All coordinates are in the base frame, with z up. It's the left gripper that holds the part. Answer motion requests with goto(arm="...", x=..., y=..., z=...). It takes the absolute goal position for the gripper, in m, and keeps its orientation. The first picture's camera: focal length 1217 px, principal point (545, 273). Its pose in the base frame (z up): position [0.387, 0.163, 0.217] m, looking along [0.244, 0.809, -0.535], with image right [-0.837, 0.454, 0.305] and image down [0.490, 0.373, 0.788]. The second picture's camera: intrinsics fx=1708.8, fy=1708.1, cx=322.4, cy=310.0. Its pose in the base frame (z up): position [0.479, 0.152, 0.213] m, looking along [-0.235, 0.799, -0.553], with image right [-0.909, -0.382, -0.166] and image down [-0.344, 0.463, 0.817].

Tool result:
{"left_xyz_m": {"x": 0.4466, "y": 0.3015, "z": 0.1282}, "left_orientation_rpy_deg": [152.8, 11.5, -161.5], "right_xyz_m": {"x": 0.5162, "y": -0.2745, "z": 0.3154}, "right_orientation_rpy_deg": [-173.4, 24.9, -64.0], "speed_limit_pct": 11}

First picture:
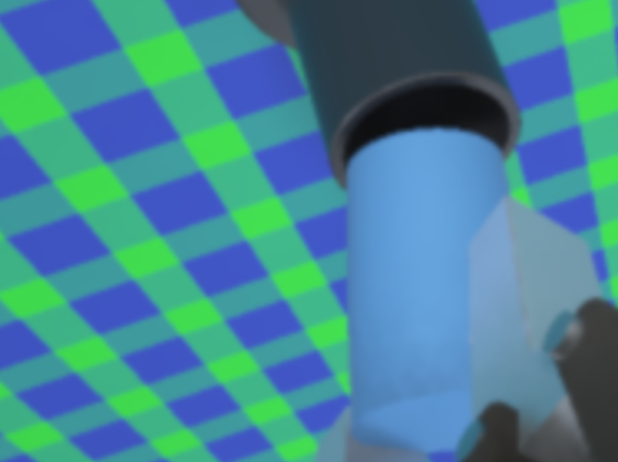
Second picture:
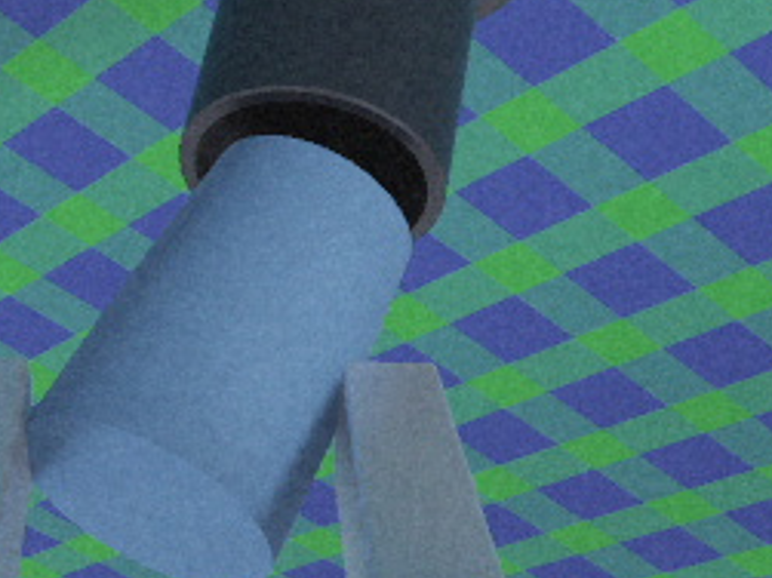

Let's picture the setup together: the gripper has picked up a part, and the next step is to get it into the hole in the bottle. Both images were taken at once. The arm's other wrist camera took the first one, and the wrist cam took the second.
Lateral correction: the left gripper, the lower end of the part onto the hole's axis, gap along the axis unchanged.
goto(arm="left", x=0.4465, y=0.3055, z=0.1282)

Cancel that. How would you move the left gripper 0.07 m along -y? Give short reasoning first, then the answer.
Now at {"x": 0.4466, "y": 0.3015, "z": 0.1282}
Move by {"x": 0.0000, "y": -0.0700, "z": 0.0000}
x: 0.4466 + 0.0000 = 0.4466
y: 0.3015 - 0.0700 = 0.2315
z: 0.1282 + 0.0000 = 0.1282
Answer: goto(arm="left", x=0.4466, y=0.2315, z=0.1282)
